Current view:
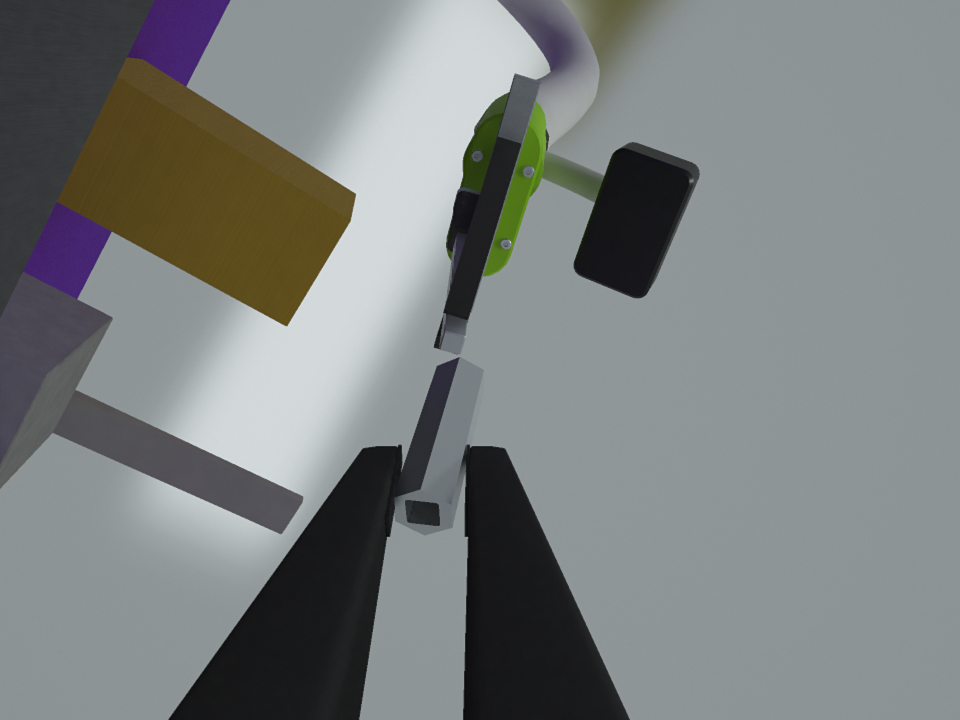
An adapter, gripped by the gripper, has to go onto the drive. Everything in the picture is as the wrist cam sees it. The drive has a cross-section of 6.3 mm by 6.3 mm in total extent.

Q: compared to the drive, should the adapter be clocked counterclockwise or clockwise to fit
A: clockwise

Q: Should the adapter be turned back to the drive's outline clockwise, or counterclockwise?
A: clockwise

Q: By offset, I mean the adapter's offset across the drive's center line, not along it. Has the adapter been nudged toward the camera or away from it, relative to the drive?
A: Toward it

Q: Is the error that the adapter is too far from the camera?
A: No

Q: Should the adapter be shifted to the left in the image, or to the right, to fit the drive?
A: It should be shifted to the left.

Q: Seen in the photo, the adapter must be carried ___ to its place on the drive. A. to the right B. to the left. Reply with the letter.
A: B

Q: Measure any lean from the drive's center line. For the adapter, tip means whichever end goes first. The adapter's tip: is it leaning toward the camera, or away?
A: toward

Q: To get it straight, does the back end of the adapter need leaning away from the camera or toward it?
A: Toward the camera

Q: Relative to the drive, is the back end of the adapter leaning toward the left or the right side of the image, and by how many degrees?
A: Toward the left side, 7 degrees

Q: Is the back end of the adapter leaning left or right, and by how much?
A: Left, 7°
